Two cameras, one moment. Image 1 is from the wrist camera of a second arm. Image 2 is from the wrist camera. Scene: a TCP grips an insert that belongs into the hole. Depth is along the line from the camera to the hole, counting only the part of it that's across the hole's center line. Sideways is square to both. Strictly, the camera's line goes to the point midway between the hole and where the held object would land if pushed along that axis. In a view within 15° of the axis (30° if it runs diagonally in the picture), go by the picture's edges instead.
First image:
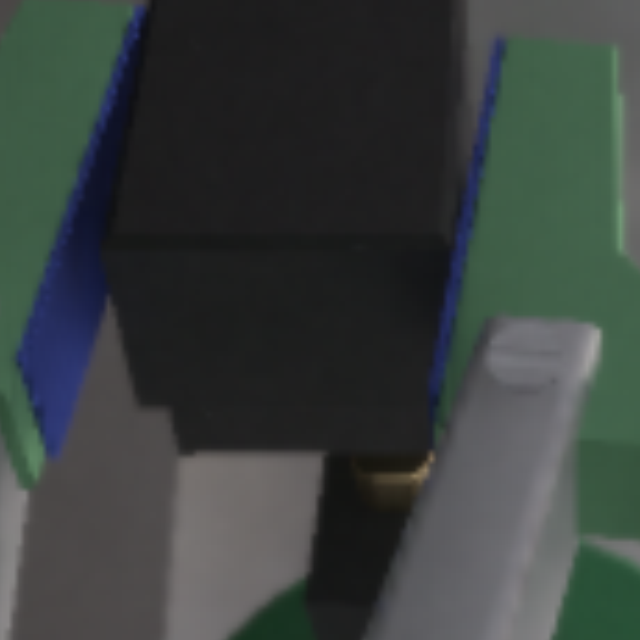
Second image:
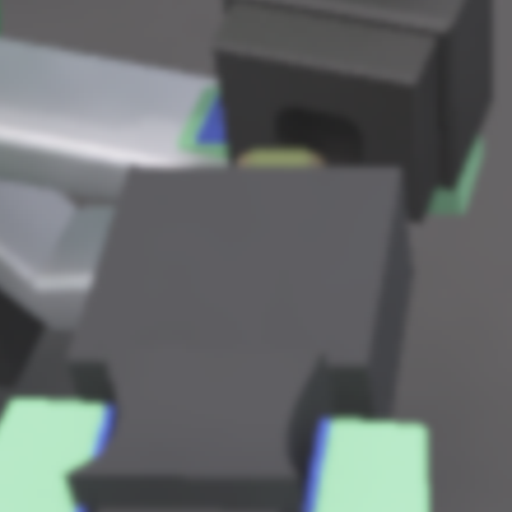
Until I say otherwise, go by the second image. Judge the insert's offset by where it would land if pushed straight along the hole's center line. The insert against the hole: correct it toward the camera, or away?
away

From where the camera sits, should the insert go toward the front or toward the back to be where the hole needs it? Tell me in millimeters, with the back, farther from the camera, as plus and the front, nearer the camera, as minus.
+4.1 mm

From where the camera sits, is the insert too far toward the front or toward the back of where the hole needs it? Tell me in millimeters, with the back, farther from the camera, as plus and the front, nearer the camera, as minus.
-4.1 mm

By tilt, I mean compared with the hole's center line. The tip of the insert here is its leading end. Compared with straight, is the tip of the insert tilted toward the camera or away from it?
The tip is tilted 6° away from the camera.

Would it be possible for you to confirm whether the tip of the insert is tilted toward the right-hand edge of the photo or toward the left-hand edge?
It is tilted toward the left-hand edge.
